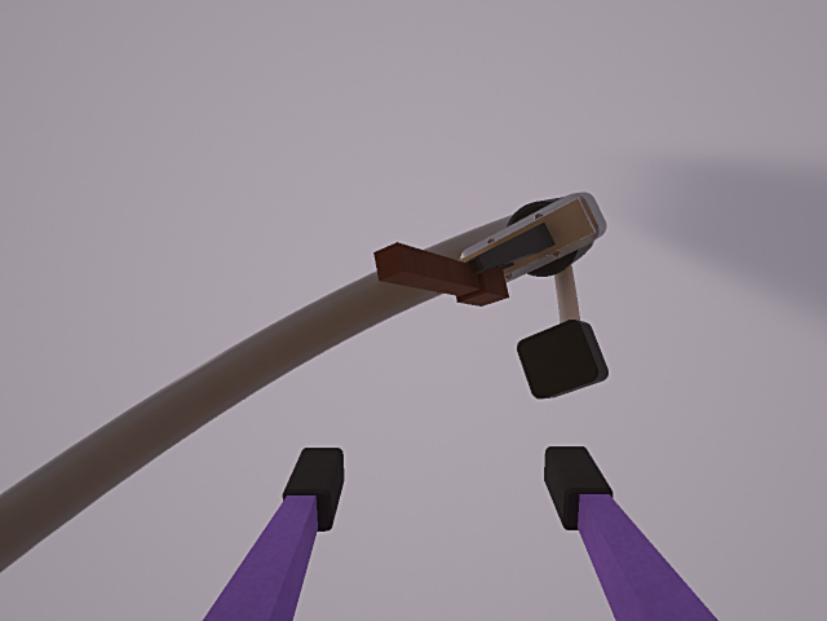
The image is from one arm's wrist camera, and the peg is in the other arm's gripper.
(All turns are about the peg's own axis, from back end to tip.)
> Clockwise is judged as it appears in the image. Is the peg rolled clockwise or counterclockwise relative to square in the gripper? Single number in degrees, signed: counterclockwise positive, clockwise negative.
-6
